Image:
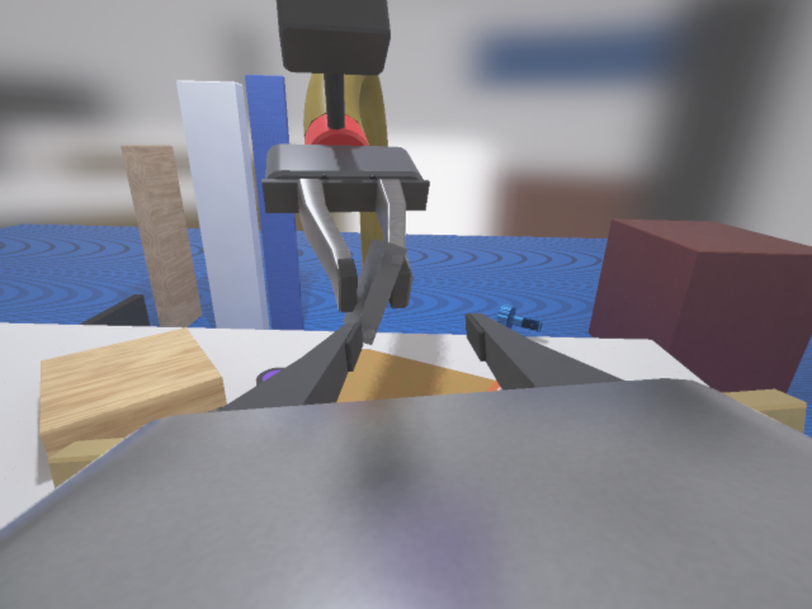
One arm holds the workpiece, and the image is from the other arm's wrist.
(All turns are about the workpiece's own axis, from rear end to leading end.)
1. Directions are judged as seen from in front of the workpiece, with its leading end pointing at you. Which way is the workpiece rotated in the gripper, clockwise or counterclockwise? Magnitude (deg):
clockwise, 22.4°
